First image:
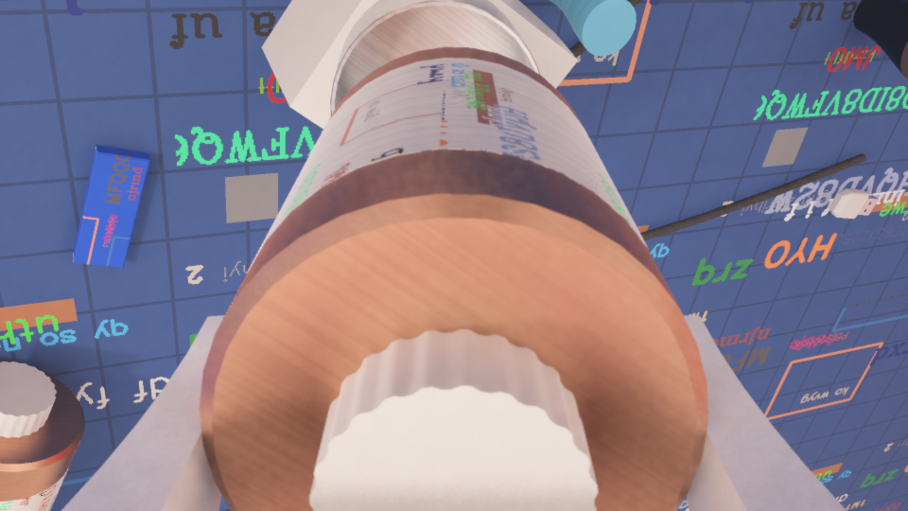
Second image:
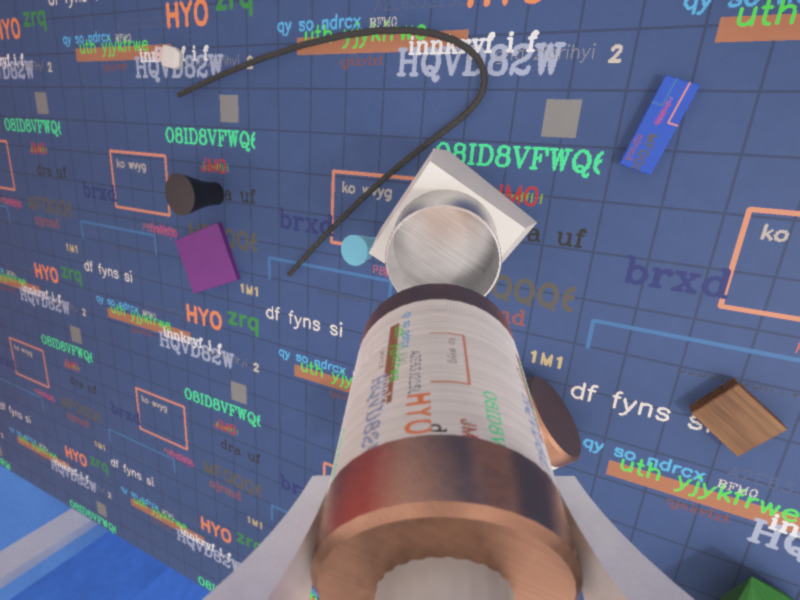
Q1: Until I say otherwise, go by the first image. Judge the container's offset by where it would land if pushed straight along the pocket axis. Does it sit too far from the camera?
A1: No.

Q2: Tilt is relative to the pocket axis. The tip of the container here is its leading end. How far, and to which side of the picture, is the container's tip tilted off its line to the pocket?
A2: 3° to the right

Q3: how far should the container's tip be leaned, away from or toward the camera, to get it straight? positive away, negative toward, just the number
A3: -3°
